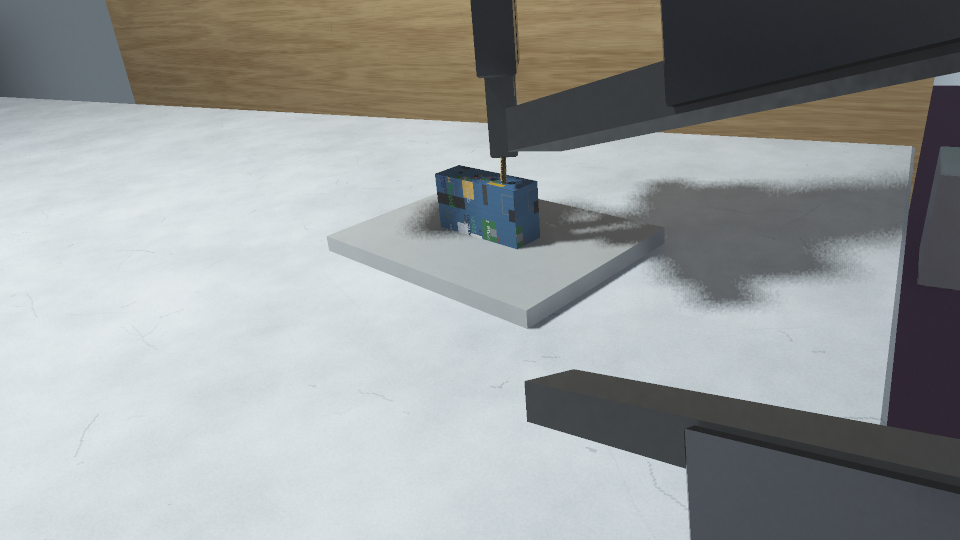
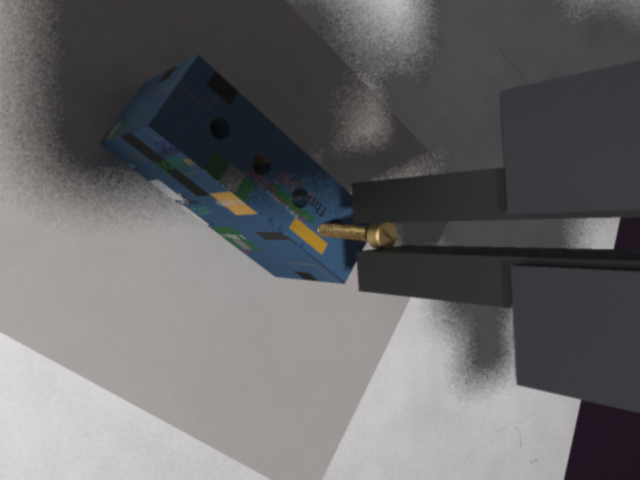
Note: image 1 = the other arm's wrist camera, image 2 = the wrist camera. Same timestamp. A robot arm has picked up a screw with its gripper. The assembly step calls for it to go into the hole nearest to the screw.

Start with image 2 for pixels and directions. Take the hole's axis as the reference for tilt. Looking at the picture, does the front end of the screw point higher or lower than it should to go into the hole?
higher

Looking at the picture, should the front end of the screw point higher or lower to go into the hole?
lower

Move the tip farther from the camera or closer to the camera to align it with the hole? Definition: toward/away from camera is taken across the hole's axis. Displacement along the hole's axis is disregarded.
farther

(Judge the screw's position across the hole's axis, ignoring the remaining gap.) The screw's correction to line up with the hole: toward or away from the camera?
Away

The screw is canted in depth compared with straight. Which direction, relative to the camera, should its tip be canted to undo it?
Away from the camera

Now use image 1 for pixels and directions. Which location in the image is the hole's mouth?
(511, 183)

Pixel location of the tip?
(503, 182)

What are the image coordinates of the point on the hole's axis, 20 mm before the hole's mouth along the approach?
(508, 143)

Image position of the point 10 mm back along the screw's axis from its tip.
(503, 163)

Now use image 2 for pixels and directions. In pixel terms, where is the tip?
(322, 229)

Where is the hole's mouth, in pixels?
(336, 228)

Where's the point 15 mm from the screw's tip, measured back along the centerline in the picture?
(368, 233)

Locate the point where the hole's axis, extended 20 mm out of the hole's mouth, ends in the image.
(395, 227)

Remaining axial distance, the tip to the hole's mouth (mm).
0.3 mm

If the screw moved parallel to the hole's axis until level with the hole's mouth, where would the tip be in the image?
(321, 229)

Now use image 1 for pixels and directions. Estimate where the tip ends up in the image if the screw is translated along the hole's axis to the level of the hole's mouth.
(503, 183)

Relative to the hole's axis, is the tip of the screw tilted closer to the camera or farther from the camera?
farther

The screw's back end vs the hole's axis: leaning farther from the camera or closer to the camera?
closer

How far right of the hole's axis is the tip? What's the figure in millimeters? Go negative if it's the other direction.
-3.9

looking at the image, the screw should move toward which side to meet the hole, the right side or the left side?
the right side
